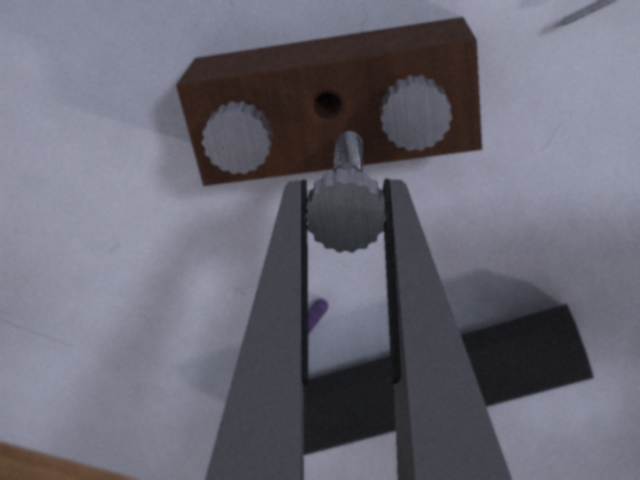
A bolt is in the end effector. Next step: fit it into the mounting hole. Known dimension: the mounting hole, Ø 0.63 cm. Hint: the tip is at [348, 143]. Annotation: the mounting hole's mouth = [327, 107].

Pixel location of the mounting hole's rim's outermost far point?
[326, 120]
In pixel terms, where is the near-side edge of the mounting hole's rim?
[327, 93]
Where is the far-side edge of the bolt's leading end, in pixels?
[348, 155]
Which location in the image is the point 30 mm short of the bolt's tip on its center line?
[346, 206]
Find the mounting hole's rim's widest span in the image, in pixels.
28 px
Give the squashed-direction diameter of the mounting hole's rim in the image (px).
27 px
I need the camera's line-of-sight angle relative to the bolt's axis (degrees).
22°
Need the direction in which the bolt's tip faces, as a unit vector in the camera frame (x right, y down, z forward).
[0.05, -0.50, 0.86]
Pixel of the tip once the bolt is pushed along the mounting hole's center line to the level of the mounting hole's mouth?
[349, 131]
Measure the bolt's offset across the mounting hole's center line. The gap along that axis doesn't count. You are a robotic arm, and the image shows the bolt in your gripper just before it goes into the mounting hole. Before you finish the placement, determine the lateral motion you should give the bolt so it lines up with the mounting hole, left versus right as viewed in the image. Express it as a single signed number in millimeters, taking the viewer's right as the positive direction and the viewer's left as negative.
-5.3 mm
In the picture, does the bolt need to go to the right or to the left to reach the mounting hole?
It needs to go to the left.
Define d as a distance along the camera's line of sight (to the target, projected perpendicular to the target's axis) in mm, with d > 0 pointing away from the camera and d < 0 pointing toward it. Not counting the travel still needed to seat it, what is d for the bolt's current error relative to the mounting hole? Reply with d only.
5.4
